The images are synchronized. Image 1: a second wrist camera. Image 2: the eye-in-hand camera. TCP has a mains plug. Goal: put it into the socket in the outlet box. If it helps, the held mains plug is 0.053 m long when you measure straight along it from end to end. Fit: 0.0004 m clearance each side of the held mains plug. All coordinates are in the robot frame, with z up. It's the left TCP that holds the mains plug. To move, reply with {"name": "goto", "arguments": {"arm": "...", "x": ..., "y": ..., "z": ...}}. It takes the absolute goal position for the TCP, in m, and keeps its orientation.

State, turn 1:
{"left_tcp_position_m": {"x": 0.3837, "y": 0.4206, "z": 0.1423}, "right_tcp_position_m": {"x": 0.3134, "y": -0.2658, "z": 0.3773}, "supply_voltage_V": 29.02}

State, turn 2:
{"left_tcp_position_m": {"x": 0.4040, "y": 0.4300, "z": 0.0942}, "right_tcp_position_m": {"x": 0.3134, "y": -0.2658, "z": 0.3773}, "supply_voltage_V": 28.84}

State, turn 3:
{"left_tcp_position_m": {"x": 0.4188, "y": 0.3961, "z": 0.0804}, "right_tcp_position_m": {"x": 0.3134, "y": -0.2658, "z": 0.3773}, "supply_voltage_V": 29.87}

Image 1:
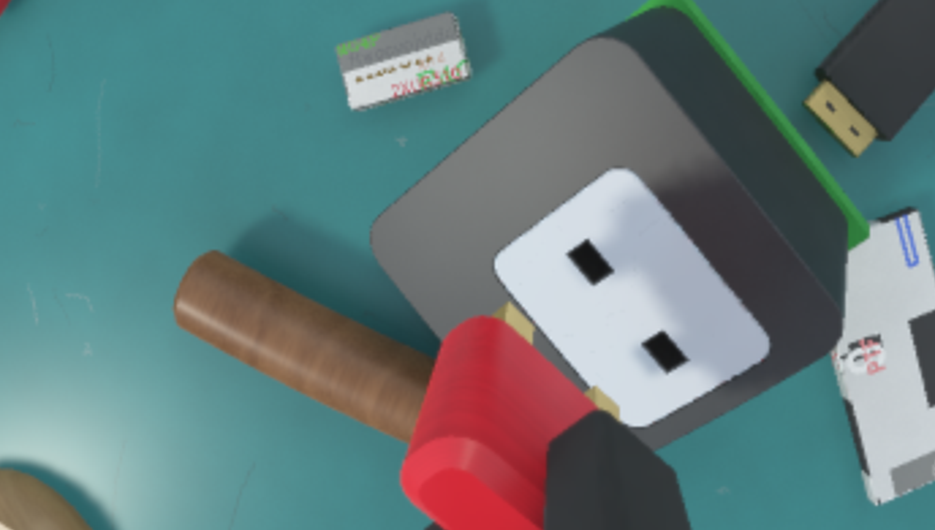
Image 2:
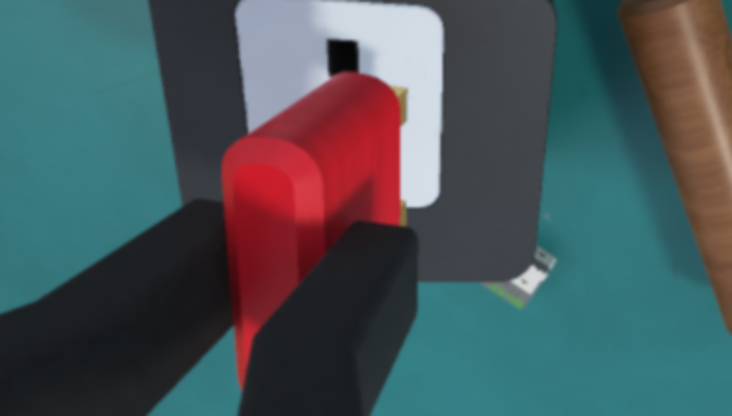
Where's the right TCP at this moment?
{"x": 0.3134, "y": -0.2658, "z": 0.3773}

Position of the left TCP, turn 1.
{"x": 0.3837, "y": 0.4206, "z": 0.1423}

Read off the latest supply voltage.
29.87 V
